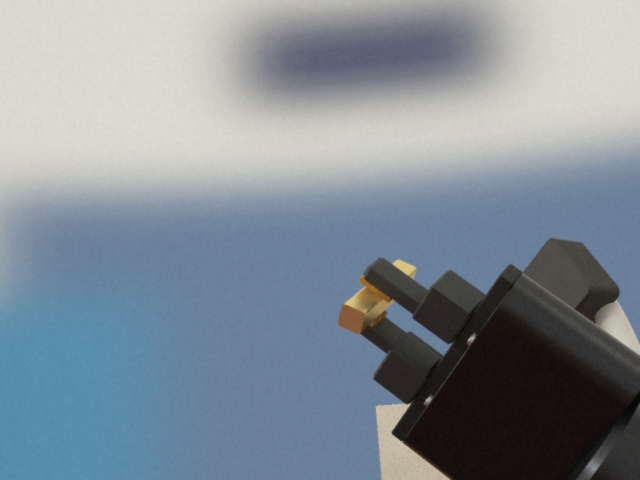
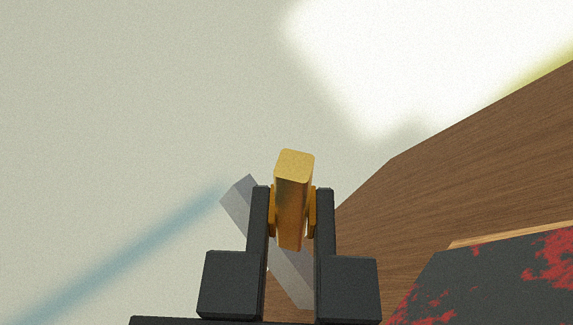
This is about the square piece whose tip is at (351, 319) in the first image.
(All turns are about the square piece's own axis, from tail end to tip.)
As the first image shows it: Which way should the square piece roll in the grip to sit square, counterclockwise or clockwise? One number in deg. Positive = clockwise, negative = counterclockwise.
14
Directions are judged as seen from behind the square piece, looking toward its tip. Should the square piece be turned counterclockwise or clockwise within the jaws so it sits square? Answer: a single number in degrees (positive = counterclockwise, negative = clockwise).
14
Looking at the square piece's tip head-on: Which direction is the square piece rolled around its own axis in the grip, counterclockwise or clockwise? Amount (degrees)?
Counterclockwise, 14 deg
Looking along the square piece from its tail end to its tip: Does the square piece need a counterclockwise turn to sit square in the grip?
Yes
